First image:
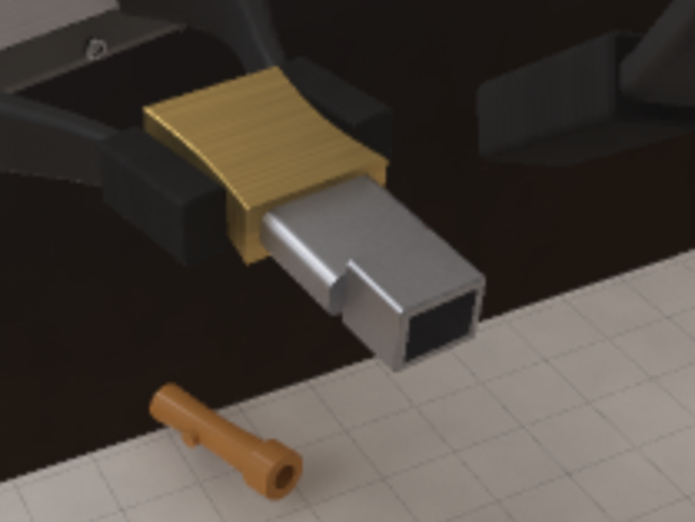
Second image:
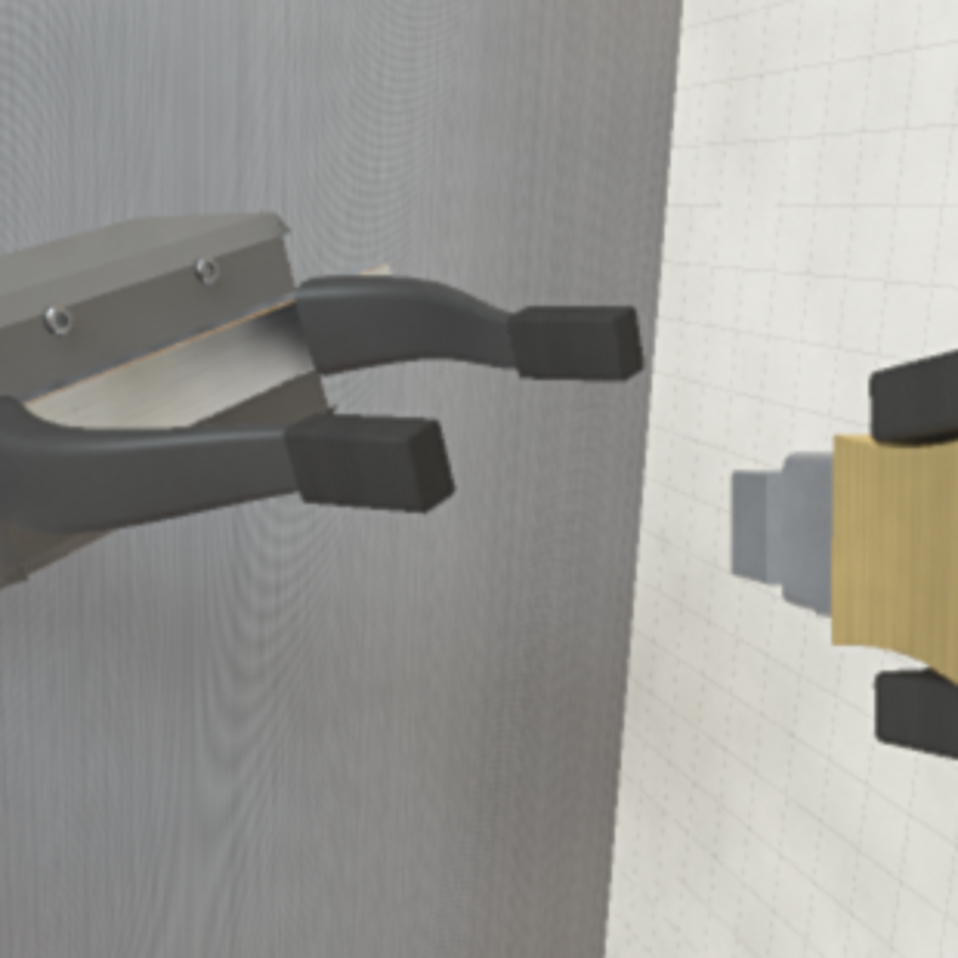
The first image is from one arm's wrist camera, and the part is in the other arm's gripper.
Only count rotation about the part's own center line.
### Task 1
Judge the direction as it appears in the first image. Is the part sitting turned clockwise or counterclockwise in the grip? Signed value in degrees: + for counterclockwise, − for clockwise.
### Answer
-1

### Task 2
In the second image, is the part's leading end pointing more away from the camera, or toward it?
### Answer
Away
